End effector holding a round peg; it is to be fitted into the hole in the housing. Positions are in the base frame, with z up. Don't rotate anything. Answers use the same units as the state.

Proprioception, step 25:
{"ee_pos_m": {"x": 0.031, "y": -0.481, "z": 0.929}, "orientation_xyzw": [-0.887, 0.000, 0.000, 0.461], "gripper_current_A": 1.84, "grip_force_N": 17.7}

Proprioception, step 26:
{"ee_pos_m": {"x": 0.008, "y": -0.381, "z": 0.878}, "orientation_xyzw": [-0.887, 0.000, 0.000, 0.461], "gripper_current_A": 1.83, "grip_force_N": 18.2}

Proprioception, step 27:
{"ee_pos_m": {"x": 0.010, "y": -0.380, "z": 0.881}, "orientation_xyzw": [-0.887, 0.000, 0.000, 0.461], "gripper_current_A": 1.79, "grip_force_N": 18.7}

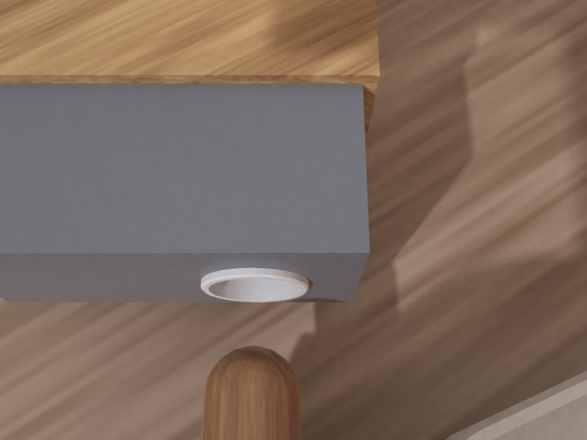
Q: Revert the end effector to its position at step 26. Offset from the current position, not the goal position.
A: {"x": -0.002, "y": -0.001, "z": -0.003}
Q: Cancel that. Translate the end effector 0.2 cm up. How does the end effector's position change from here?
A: {"x": 0.000, "y": 0.000, "z": 0.002}
